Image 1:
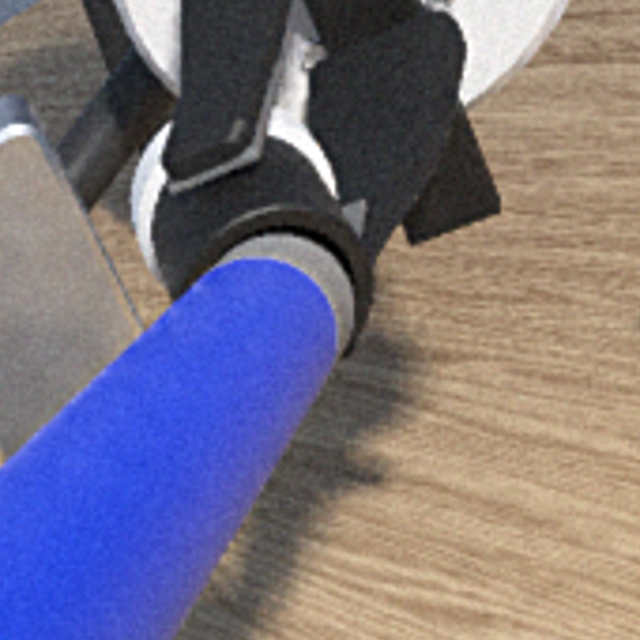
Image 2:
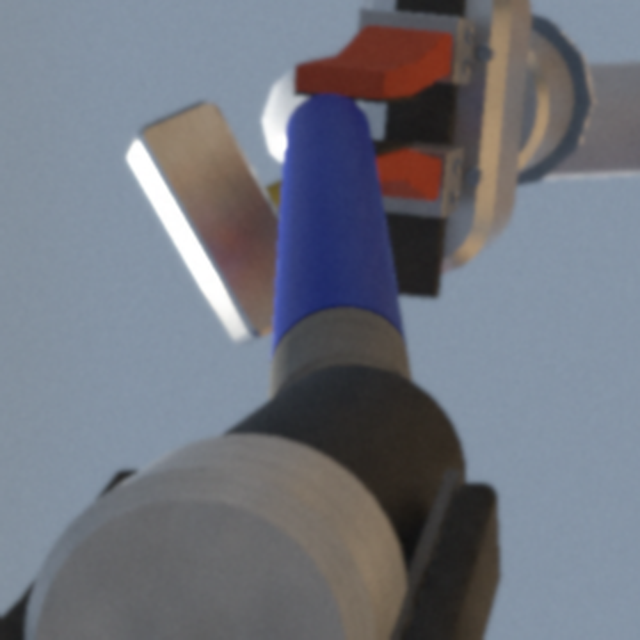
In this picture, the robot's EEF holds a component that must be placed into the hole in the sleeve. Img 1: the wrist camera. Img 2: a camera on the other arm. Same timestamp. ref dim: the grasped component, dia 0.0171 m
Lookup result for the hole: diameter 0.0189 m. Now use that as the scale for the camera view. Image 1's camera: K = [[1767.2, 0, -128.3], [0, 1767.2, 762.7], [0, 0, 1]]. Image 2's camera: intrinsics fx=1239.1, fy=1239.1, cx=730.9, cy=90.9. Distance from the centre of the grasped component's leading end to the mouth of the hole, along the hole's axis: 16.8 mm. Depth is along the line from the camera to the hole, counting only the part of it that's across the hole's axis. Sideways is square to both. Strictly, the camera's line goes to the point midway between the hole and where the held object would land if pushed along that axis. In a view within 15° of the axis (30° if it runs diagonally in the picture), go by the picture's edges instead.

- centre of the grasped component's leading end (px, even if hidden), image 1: [277, 312]
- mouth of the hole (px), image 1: [276, 301]
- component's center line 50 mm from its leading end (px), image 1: [184, 427]
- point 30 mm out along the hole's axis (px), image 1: [328, 410]
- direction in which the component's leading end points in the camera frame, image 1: [0.35, -0.42, 0.84]
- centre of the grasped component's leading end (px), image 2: [343, 422]
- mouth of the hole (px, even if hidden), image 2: [356, 474]
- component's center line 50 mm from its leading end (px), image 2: [335, 263]
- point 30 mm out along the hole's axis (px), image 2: [428, 396]
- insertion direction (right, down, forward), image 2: [-0.01, 0.03, -1.00]
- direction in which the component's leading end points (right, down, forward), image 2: [0.31, 0.25, -0.92]
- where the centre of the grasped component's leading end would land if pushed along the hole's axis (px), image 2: [292, 469]
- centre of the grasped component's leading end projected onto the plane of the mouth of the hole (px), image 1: [251, 256]
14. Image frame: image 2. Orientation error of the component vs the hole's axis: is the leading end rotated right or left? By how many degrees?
right, 19°
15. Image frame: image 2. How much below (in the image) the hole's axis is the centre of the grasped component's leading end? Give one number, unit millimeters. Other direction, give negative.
-0.6
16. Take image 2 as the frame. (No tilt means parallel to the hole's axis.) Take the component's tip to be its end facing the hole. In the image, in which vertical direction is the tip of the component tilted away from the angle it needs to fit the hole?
Down
